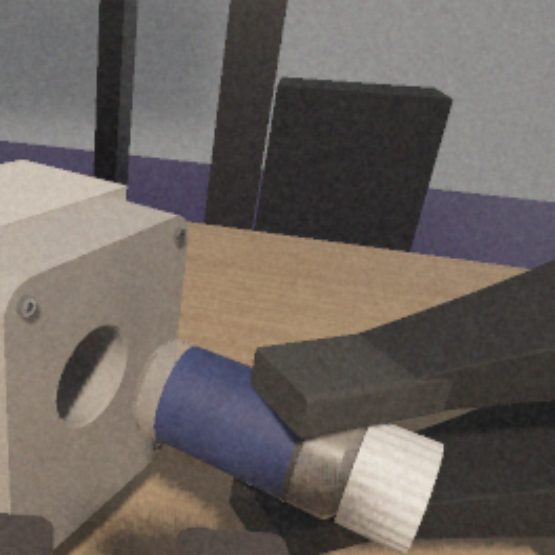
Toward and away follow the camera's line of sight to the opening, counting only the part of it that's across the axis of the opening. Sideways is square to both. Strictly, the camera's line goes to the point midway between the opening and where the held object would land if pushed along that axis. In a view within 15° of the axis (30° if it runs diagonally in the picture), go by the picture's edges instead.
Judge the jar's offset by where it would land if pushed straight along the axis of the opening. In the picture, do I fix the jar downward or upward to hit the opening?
Fix it downward in the picture.
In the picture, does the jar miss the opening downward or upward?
It misses upward in the picture.
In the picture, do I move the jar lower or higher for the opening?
Move it lower in the picture.
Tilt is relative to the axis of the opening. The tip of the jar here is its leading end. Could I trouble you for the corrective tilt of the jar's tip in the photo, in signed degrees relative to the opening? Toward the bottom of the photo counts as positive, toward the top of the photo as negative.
-2°
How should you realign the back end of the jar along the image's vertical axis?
Tilt it down
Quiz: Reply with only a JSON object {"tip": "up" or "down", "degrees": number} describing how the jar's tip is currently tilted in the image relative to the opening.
{"tip": "down", "degrees": 2}
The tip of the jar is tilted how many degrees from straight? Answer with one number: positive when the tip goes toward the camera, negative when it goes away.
+5°
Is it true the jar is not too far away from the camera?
Yes
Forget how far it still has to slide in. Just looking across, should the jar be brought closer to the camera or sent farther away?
farther away
